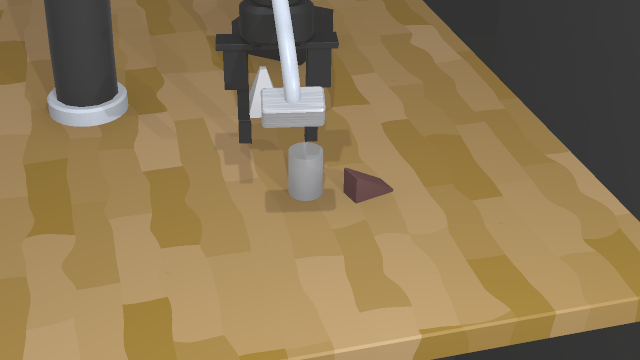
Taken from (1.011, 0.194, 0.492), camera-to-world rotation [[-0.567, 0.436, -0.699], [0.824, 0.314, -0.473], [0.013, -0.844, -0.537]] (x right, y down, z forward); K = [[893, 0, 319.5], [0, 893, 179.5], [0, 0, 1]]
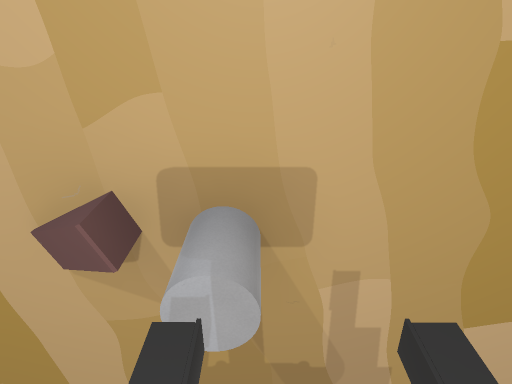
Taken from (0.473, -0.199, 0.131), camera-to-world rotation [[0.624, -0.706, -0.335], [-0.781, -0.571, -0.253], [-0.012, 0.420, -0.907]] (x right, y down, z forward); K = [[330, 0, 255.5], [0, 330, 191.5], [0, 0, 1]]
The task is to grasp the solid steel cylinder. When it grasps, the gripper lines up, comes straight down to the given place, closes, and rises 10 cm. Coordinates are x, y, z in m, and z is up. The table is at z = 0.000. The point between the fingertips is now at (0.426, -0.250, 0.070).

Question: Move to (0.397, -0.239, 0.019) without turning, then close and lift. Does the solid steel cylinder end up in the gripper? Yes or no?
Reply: Yes

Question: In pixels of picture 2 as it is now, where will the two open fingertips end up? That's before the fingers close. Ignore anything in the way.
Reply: (162, 263) and (282, 263)

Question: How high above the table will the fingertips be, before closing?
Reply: 0.019 m
